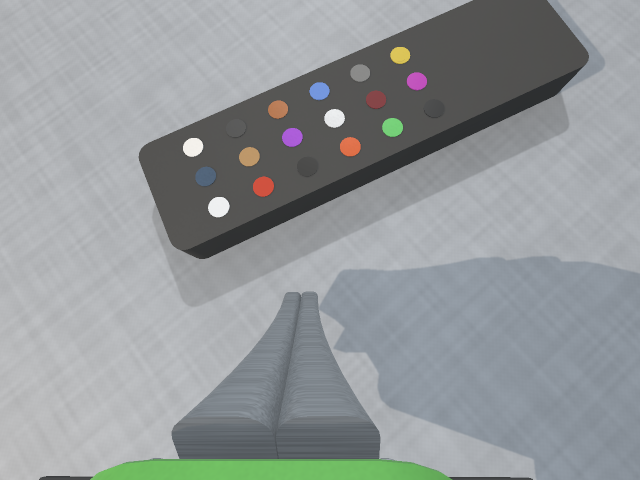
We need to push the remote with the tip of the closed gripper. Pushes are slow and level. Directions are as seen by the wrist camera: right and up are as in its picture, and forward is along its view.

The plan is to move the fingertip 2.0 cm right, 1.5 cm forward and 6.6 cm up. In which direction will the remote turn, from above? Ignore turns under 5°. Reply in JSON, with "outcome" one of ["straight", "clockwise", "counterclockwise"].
{"outcome": "clockwise"}

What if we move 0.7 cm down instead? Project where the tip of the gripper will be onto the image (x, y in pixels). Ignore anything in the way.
(302, 327)
